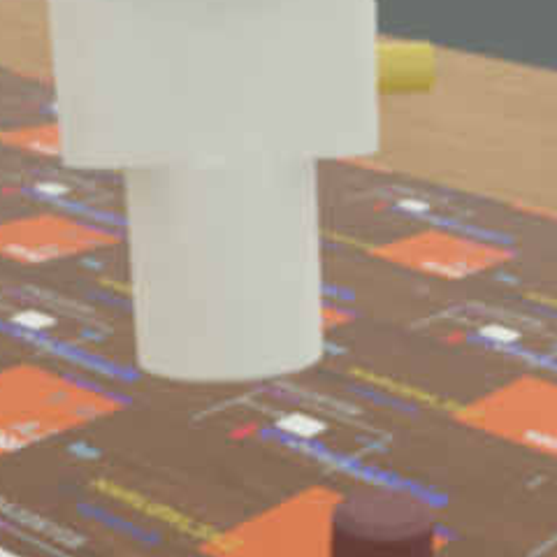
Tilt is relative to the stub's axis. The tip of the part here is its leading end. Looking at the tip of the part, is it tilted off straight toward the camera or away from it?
Toward

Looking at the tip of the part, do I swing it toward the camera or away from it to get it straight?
Away

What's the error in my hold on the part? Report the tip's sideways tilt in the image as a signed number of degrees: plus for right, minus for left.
3°

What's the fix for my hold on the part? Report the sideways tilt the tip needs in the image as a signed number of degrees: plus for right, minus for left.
-3°

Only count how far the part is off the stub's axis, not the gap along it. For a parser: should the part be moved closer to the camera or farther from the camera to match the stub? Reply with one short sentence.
It should be moved closer to the camera.

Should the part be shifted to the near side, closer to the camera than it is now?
Yes

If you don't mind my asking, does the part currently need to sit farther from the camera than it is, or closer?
closer

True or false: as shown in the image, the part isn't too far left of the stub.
False

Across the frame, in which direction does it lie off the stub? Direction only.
left
